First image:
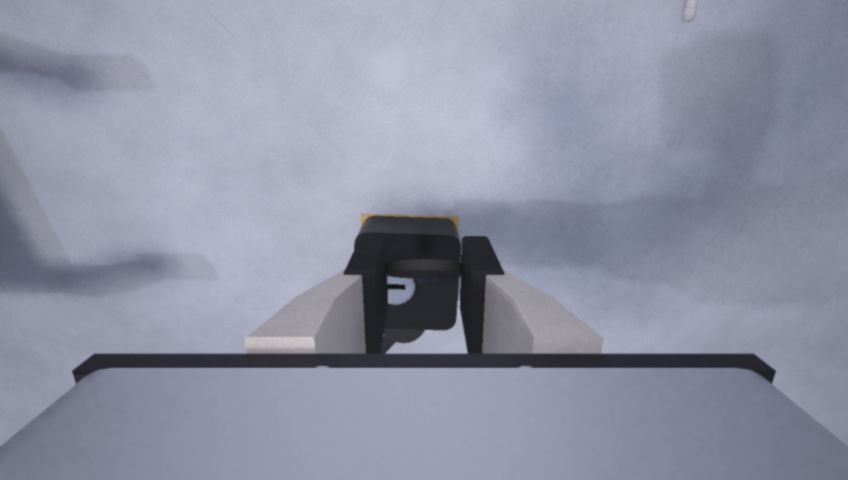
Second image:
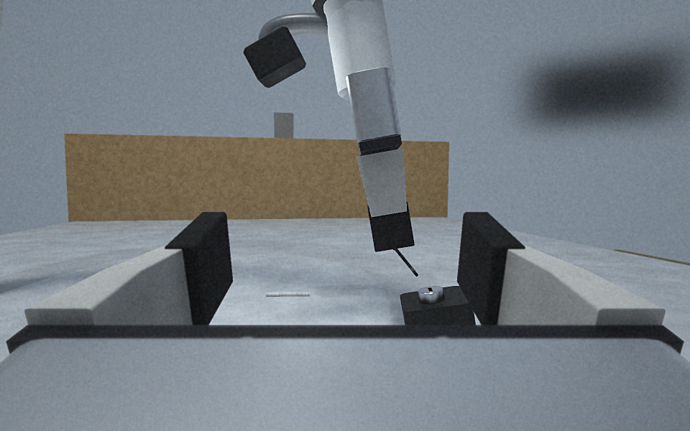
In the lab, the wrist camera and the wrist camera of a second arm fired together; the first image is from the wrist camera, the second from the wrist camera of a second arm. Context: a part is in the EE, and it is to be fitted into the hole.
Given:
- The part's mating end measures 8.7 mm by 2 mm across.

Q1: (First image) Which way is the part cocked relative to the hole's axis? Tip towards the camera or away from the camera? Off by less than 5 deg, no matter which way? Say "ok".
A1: away

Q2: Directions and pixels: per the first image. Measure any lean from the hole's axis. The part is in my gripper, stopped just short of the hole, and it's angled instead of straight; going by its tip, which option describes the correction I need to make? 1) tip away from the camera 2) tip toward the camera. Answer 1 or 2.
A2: 2
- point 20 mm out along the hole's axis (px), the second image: (425, 260)
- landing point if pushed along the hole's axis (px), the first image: (424, 273)
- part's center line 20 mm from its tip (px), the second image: (399, 253)

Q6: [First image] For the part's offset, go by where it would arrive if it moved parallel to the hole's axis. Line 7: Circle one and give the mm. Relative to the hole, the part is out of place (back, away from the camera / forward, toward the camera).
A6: Forward, toward the camera, 7 mm

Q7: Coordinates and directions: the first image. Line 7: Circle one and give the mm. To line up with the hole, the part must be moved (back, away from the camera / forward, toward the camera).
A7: Back, away from the camera, 7 mm
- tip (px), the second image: (417, 275)
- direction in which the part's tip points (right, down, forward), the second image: [0.63, 0.78, 0.03]
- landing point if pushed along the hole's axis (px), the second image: (419, 286)
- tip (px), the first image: (424, 281)
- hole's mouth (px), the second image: (430, 289)
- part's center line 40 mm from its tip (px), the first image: (423, 268)

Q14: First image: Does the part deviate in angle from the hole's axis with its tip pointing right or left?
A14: right
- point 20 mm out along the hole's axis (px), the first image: (390, 309)
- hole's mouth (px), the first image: (394, 286)

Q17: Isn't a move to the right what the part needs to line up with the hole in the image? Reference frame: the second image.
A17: Yes

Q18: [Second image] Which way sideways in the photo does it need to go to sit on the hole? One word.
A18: right
